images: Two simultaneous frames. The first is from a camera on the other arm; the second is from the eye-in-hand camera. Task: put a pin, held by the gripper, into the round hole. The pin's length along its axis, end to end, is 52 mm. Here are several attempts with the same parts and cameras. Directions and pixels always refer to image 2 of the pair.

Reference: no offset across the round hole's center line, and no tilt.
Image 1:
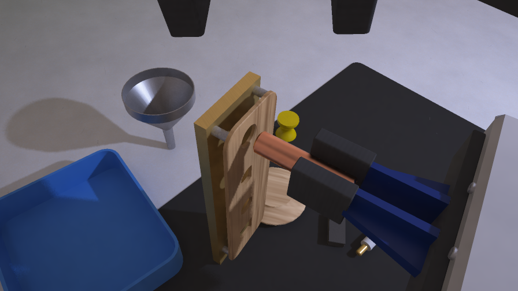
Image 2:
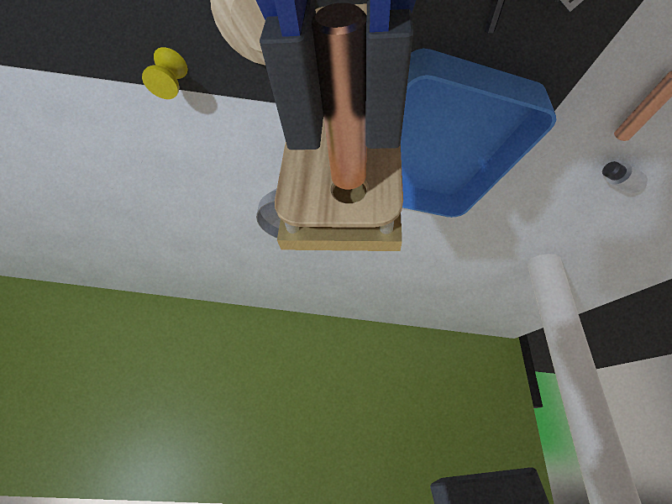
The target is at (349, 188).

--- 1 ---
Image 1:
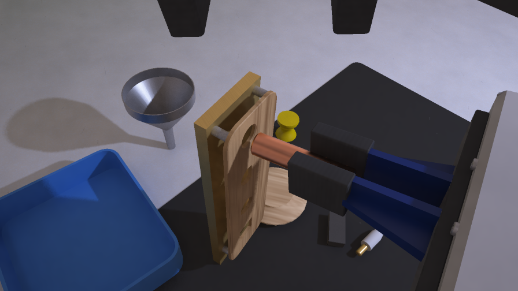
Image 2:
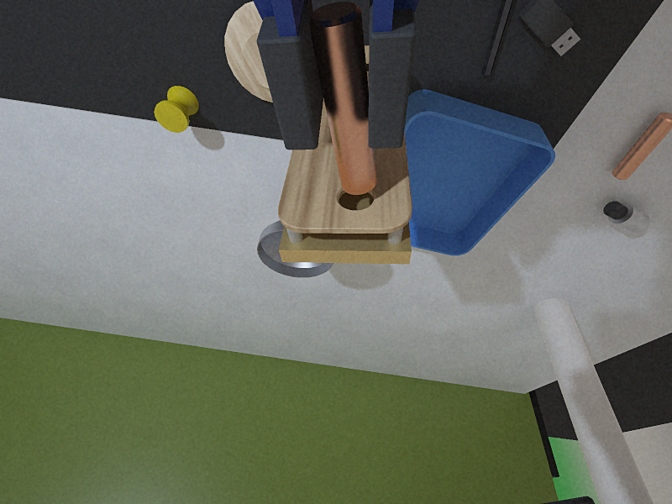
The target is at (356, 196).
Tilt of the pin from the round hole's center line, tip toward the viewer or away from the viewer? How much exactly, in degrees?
2 deg away
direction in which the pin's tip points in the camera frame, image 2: [0.16, 0.60, 0.79]

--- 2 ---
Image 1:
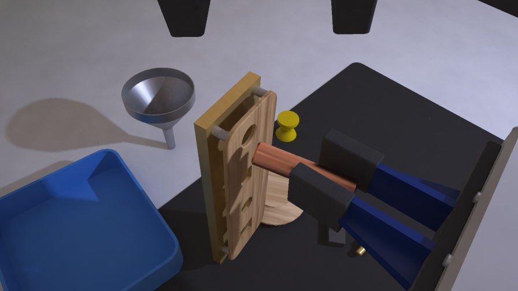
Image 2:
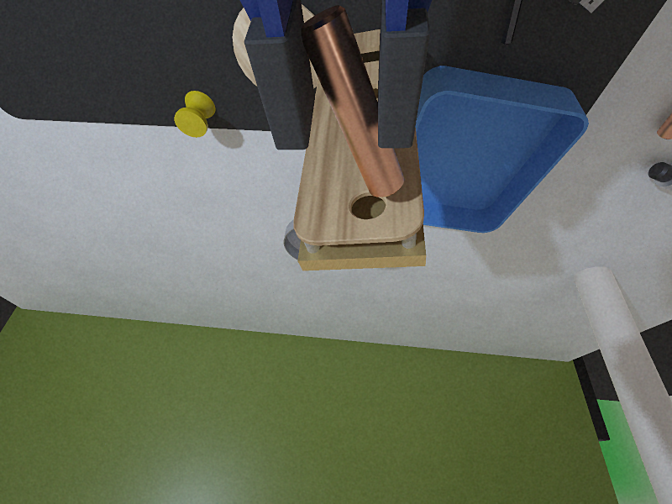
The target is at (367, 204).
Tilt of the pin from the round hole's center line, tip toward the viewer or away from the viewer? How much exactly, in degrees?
10 deg toward
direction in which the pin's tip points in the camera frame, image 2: [0.41, 0.65, 0.65]

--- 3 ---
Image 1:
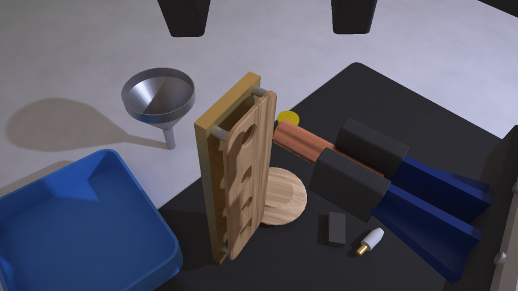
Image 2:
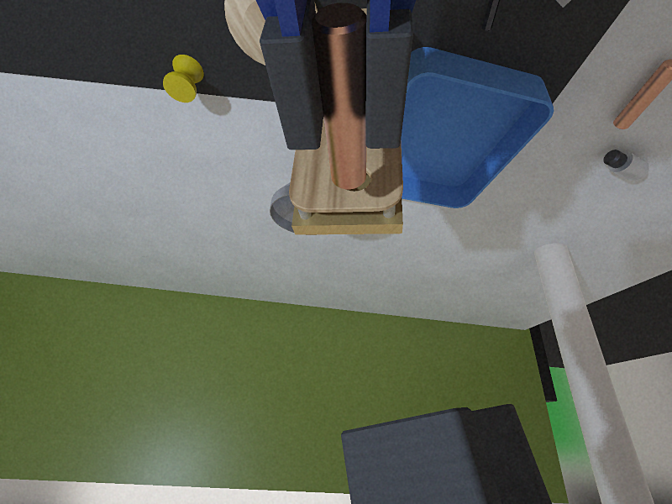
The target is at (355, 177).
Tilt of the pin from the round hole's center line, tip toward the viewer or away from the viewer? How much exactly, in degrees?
0 deg
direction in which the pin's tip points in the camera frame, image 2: [0.08, 0.49, 0.87]

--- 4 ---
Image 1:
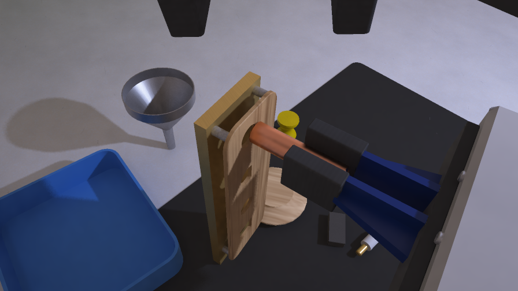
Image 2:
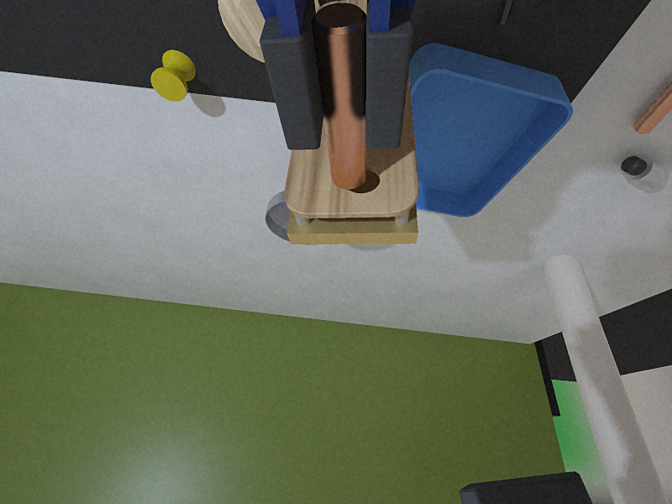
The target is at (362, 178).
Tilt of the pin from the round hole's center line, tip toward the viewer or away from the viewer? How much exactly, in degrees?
1 deg away
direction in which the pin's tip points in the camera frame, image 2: [0.08, 0.49, 0.87]
